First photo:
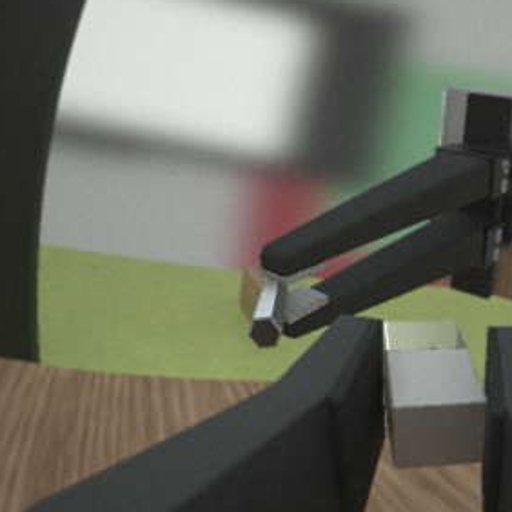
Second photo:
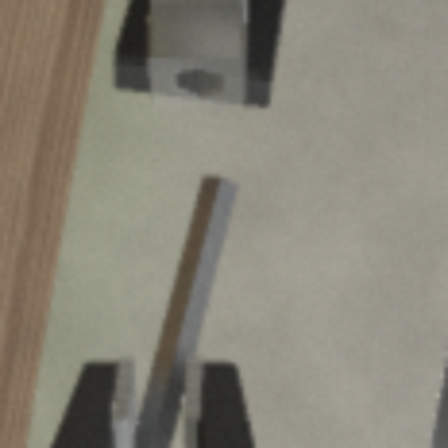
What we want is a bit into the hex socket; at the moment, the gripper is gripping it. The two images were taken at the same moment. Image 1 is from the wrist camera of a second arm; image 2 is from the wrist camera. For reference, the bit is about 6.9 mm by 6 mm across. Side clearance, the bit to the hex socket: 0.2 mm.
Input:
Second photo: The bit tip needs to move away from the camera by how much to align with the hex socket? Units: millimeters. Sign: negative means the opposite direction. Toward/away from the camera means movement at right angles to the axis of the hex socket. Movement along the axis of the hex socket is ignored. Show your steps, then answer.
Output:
The second photo: tip at (220, 182), hex socket at (197, 84)
The first photo: tip at (264, 333), hex socket at (418, 351)
Let g be the gap along the axis, d the offset away from the second photo's camera, and s the offset to the right in the second photo
s ≈ 3.5 mm
In the second photo it looks 15.8 mm out along the axis: 0.86 g + 0.51 d - 0.01 s = 15.8
In the first photo it looks -27.9 mm across the axis (right is positive): -0.98 d + 0.19 s = -27.9
Solving: g = 1.1 mm, d = 29.1 mm
=> -29.1
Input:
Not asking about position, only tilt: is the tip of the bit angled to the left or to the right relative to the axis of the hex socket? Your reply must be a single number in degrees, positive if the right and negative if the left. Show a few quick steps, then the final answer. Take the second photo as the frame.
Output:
Tip at (220, 182)
30 mm back along its center line: (173, 360)
If it were straight, that would be at (219, 361)
The difference has a component of 46.6 px to the left
At about 6.56 px/mm, that's 46.6 / 6.56 = 7.1 mm
Its rear end leans asin(7.1 / 30) = 14° that way, so its tip points to the right
=> +14
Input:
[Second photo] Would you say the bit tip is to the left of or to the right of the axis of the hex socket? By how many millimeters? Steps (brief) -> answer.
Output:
Tip at (220, 182), hex socket at (197, 84)
Gap along the axis ≈ 1.2 mm
Pushed straight in, it lands at (220, 176)
Its miss has a component of 23.1 px to the right
Scale that way ≈ 6.65 px/mm
Offset = 23.1 / 6.65 = 3.5 mm
=> 3.5 mm right
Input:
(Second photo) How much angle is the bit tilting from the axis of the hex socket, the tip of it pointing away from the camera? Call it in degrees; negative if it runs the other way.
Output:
-6
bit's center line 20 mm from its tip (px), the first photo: (271, 306)
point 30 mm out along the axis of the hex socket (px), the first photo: (404, 283)
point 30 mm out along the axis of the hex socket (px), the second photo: (195, 286)
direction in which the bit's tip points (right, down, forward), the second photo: [0.24, -0.91, 0.35]
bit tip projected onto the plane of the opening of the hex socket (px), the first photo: (263, 336)
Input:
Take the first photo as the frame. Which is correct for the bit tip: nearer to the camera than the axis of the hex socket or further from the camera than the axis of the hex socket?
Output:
nearer
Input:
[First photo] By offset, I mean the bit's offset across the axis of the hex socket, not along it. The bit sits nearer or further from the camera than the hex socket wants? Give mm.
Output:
Nearer, 1.0 mm.
